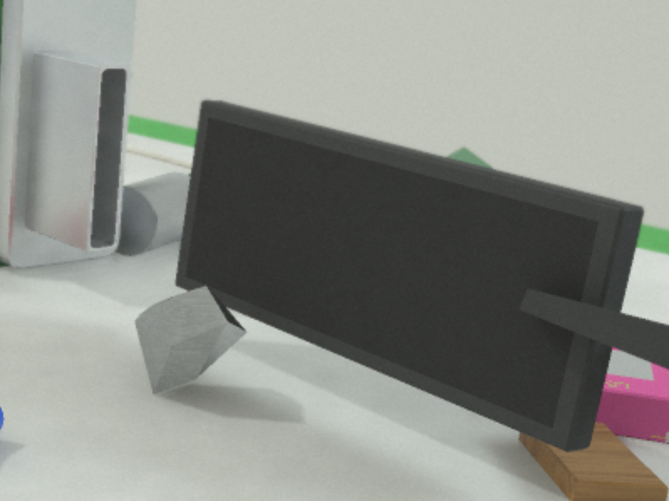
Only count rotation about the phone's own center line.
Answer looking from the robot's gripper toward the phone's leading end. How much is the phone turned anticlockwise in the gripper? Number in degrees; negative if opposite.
15
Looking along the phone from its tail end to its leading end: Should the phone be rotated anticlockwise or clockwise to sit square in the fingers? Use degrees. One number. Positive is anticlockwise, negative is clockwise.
-15
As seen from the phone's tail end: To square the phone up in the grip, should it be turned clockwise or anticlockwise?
clockwise
